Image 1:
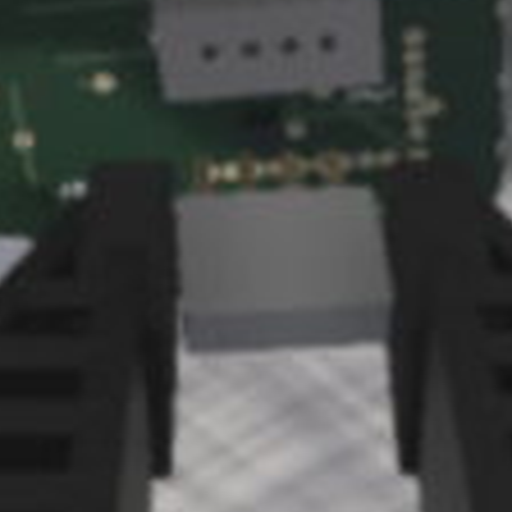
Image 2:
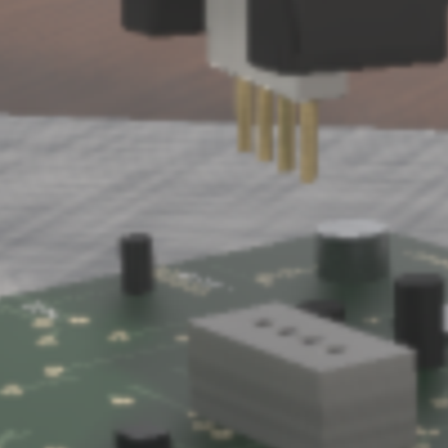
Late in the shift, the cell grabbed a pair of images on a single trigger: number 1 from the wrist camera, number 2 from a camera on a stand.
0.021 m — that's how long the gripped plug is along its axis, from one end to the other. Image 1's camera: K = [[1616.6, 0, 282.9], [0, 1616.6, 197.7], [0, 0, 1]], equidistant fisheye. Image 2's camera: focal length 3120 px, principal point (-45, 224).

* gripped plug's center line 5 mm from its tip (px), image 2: (275, 105)

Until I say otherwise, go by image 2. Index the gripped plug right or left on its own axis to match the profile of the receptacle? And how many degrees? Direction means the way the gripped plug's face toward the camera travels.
right, 5 degrees
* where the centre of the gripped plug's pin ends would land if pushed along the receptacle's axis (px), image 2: (282, 336)
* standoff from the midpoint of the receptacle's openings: 14 mm
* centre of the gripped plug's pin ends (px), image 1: (266, 158)
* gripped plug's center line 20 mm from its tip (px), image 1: (288, 323)
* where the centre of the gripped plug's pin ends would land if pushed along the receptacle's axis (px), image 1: (263, 60)

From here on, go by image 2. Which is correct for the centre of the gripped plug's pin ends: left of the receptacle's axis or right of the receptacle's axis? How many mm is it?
left, 1 mm

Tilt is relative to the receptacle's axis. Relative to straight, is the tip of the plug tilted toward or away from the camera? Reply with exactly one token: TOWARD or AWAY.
AWAY

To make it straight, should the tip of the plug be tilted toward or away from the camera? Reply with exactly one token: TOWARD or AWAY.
TOWARD
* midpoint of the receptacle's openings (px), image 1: (269, 49)
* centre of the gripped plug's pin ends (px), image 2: (275, 165)
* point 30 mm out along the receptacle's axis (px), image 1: (276, 272)

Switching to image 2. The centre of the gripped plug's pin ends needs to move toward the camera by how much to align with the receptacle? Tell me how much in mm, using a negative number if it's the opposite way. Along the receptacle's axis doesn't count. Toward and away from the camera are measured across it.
0

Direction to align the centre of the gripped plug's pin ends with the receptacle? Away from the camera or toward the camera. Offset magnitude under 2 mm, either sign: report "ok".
ok
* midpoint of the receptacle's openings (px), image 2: (297, 335)
